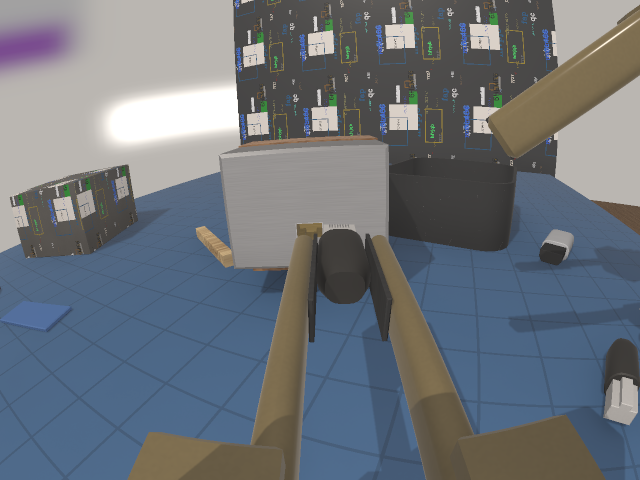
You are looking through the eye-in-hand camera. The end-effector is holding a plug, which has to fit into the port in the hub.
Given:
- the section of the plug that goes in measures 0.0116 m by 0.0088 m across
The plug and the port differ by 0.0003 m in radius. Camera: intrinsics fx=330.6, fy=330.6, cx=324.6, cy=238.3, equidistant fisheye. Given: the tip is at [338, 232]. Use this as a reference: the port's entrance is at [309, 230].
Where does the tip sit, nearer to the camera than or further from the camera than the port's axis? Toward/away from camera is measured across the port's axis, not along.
Nearer
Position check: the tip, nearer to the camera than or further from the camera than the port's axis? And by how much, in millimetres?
Nearer, 10 mm
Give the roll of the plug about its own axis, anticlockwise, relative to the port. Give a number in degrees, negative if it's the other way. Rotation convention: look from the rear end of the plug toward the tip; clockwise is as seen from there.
-2.7
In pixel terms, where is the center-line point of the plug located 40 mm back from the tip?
[344, 282]
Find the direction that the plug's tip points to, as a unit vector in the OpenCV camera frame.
[0.00, -0.35, 0.94]
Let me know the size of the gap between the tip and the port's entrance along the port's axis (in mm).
31 mm
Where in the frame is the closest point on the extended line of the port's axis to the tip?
[305, 256]
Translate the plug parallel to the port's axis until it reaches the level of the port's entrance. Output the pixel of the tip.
[336, 210]
